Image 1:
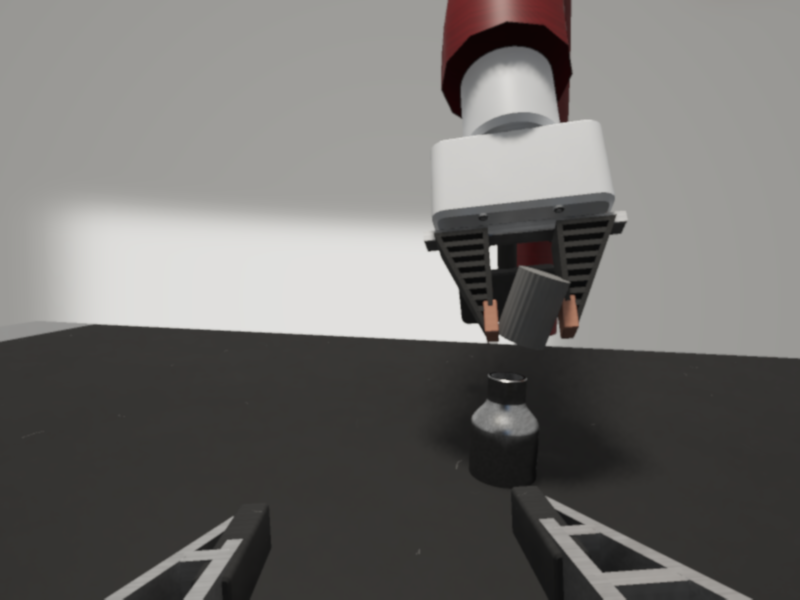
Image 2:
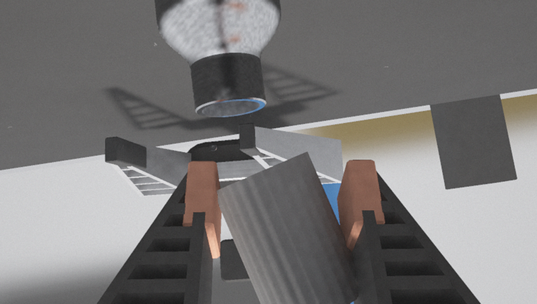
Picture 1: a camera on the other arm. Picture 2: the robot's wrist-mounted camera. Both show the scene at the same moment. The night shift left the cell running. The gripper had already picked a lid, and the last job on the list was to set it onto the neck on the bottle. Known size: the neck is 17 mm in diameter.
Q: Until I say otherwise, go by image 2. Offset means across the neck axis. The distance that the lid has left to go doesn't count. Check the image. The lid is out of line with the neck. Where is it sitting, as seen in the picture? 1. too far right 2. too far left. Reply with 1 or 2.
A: 1
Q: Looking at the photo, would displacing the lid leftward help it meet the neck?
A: Yes
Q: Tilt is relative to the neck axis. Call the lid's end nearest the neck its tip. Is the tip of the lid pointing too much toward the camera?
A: Yes
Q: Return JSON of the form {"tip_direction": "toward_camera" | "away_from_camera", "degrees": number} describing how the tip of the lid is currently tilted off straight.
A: {"tip_direction": "toward_camera", "degrees": 5}
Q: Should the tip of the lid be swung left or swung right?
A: It should be swung right.
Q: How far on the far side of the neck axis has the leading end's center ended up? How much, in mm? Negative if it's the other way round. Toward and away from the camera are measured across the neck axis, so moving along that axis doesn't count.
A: -5.2
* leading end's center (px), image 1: (519, 339)
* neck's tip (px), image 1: (507, 376)
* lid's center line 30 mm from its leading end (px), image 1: (543, 277)
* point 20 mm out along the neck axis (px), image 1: (509, 332)
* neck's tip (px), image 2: (231, 108)
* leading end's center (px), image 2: (260, 171)
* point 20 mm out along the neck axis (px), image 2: (241, 192)
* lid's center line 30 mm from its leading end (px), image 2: (314, 297)
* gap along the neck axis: 16.3 mm
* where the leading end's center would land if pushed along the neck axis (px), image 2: (251, 100)
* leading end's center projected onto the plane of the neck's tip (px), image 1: (517, 374)
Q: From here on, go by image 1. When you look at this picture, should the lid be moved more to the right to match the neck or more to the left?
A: left
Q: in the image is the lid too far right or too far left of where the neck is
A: too far right
